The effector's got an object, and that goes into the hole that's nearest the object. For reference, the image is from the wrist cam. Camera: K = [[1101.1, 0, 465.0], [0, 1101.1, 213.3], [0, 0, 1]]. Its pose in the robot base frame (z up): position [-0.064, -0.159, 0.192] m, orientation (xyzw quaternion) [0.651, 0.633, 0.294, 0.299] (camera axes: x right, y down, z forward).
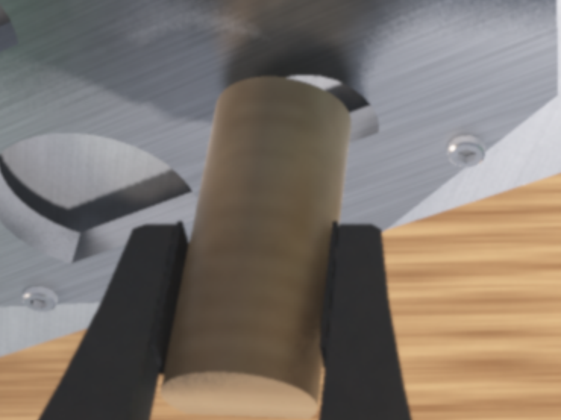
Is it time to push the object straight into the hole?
Not yet. Tilt the object's back end 11° nearer to the camera, pivoting on its tip. Roll it 26° anticlockwise, as seen from its back end. Move the object 0.4 cm to the right and 0.4 cm further from the camera. Then slide it straight in.
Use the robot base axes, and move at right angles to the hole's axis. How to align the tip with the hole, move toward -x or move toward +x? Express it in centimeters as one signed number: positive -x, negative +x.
-0.5
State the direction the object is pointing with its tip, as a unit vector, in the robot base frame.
[-0.18, 0.06, -0.98]
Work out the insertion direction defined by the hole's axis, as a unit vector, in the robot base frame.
[0.00, 0.00, -1.00]
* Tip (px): x=284, y=117
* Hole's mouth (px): x=312, y=125
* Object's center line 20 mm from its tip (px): x=265, y=239
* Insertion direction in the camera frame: [0.00, -0.76, 0.65]
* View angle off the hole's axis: 45°
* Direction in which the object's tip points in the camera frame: [0.05, -0.87, 0.50]
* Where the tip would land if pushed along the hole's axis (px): x=286, y=101
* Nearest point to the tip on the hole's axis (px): x=310, y=141
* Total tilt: 11°
